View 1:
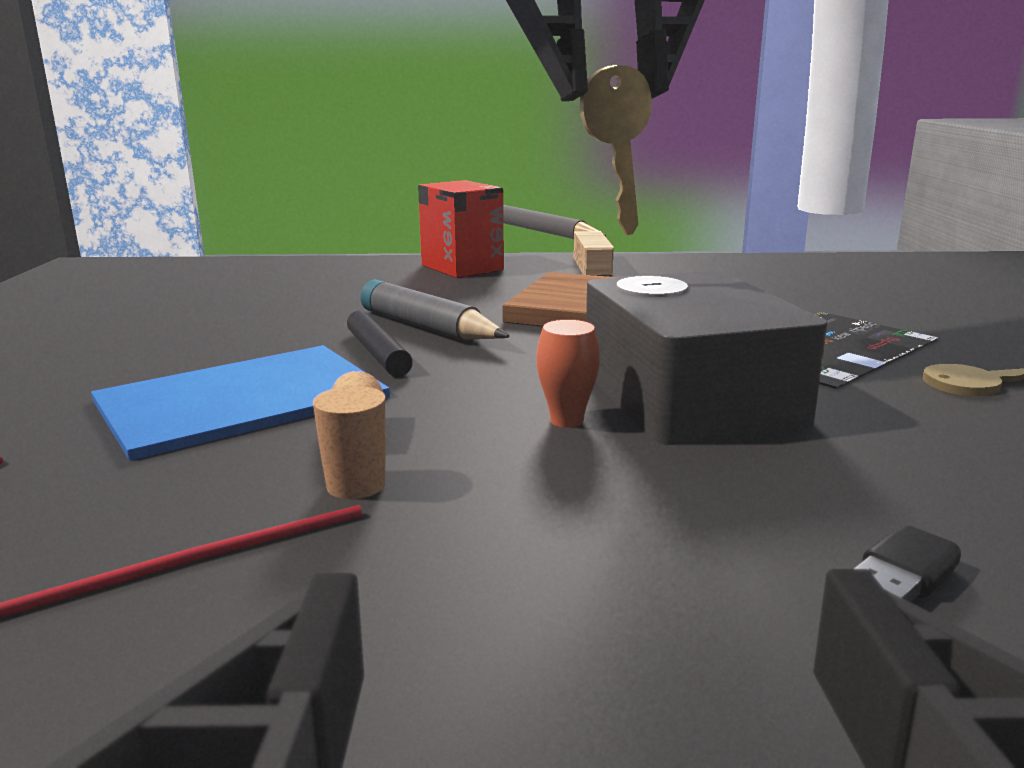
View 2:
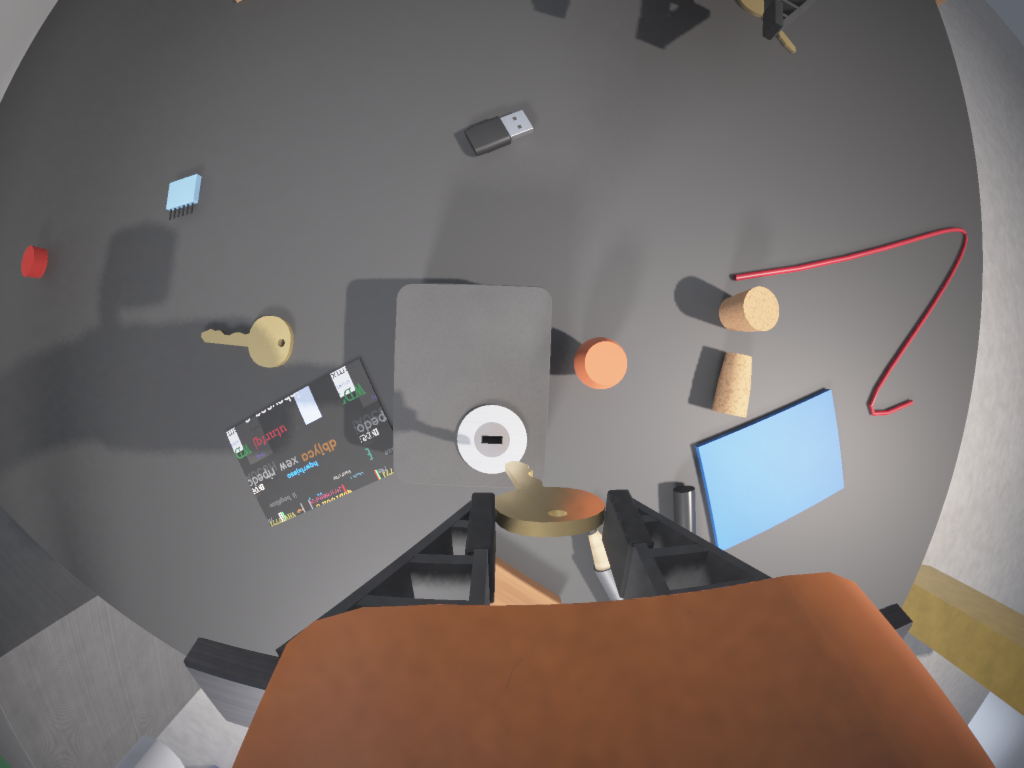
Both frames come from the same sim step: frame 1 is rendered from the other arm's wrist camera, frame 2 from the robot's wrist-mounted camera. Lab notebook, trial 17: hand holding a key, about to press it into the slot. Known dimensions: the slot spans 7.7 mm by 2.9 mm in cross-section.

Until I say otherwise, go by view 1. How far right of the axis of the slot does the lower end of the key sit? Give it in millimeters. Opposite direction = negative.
-9.0

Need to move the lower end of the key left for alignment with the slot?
No

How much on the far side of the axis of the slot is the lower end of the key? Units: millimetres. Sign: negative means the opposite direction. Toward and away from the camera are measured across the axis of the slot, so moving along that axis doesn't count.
1.1

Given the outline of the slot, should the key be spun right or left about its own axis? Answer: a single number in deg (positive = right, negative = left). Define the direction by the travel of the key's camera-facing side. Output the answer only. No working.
-2

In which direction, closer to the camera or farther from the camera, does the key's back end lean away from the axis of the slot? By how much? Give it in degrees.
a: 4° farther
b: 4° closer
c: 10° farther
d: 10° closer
b

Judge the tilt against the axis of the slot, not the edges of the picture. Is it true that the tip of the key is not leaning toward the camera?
Yes
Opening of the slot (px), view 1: [652, 284]
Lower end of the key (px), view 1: [629, 234]
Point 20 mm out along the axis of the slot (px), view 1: [655, 229]
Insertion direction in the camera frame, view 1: [0.01, 0.93, 0.35]
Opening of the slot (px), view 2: [491, 439]
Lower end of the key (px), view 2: [514, 464]
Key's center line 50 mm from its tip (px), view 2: [555, 517]
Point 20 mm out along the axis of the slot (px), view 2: [490, 451]
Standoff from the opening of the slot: 17.8 mm
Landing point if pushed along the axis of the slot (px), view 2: [513, 453]
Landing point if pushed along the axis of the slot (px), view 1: [626, 282]

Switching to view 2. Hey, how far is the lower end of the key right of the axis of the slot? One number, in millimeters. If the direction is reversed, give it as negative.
7.7

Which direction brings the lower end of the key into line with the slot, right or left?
Left
